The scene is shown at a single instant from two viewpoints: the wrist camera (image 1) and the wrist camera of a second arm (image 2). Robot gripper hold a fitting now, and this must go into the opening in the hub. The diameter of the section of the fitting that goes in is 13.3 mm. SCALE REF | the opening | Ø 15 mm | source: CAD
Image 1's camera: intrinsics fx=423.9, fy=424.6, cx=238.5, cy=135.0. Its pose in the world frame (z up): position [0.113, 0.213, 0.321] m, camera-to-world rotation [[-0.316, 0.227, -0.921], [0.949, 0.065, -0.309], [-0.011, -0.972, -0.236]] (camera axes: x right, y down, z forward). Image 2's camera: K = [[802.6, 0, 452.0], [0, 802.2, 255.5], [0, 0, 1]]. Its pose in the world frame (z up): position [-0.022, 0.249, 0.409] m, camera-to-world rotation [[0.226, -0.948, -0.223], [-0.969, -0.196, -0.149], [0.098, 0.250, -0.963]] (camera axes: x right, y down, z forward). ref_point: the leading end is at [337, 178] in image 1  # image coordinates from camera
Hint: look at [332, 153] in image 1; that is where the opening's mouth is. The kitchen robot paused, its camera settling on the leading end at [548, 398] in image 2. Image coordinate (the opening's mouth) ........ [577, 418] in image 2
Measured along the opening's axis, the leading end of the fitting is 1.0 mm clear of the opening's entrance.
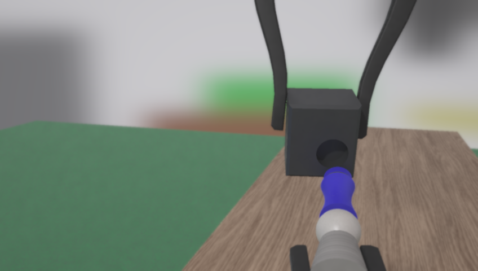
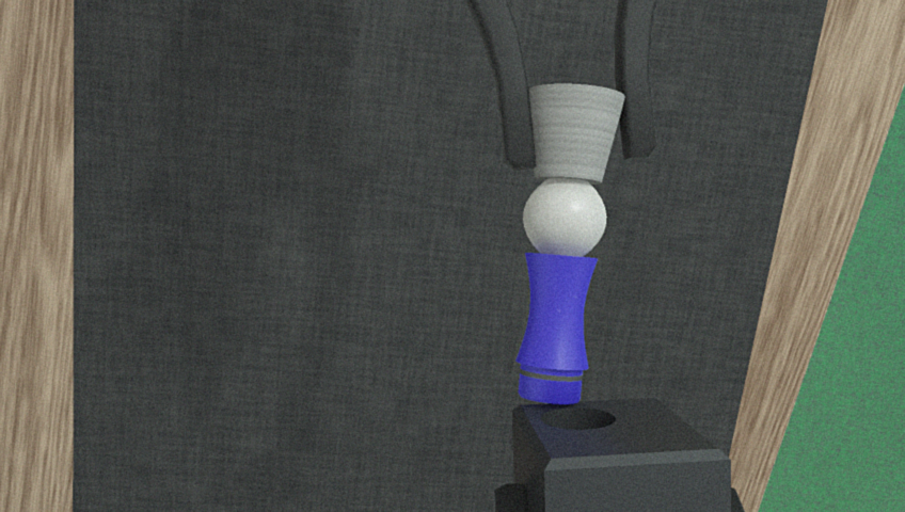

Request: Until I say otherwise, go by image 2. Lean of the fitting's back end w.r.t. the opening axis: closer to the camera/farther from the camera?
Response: farther
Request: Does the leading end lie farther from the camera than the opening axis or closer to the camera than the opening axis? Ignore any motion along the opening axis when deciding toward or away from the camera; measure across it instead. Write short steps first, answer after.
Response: Image 2: leading end at [548, 398], opening at [577, 418]
Image 1: leading end at [337, 178], opening at [332, 153]
Let g be the gap along the axis, d the offset away from image 2's camera, and s the offset to the right in image 2
s ≈ -5.8 mm
In image 2 it looks 4.2 mm out along the axis: 0.96 g + 0.29 d + 0.01 s = 4.2
In image 1 it looks 11.8 mm out along the axis: 0.45 g + 0.76 d - 0.46 s = 11.8
Solving: g = 1.0 mm, d = 11.4 mm
So: farther
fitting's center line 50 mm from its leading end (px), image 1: [338, 250]
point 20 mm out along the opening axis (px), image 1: [338, 174]
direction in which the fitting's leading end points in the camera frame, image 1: [0.20, -0.46, 0.87]
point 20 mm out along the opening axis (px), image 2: [575, 319]
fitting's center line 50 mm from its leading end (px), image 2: [569, 166]
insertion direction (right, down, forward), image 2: [0.03, 1.00, 0.09]
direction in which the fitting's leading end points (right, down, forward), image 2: [-0.09, 1.00, 0.00]
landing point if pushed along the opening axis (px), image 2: [549, 402]
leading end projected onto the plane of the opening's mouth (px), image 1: [337, 177]
